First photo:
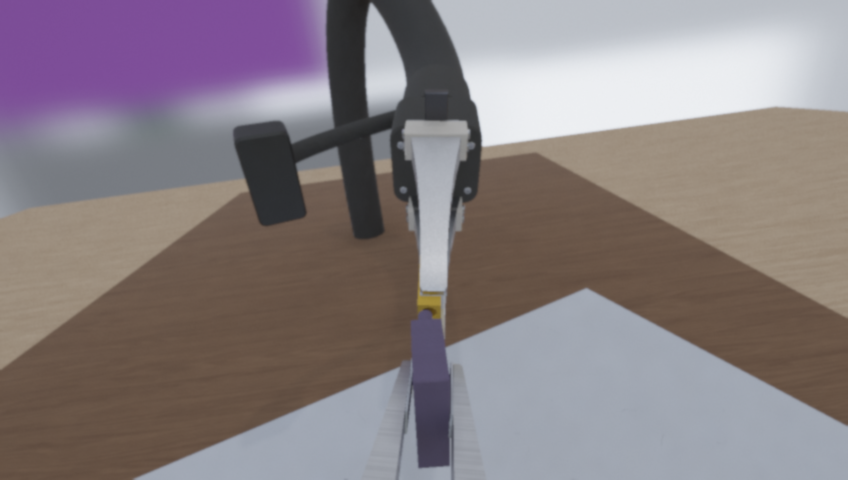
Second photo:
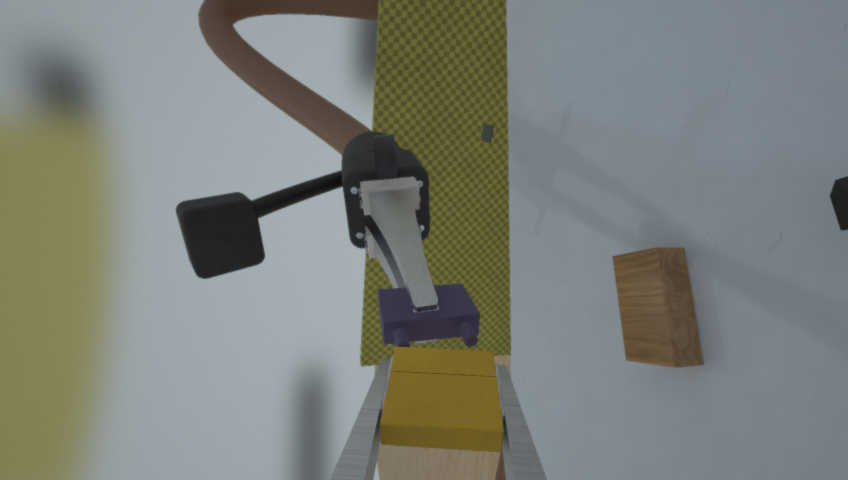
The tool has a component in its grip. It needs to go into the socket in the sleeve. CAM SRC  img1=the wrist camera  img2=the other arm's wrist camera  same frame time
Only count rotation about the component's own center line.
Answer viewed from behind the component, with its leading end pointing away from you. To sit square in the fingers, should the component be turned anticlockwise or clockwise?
clockwise
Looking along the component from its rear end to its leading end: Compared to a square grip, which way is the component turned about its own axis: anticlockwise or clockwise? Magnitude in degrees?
4° anticlockwise
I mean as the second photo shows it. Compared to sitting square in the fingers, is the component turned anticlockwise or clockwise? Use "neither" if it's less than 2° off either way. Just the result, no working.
clockwise
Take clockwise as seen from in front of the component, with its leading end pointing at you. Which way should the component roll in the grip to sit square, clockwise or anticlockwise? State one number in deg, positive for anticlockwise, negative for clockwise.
+4
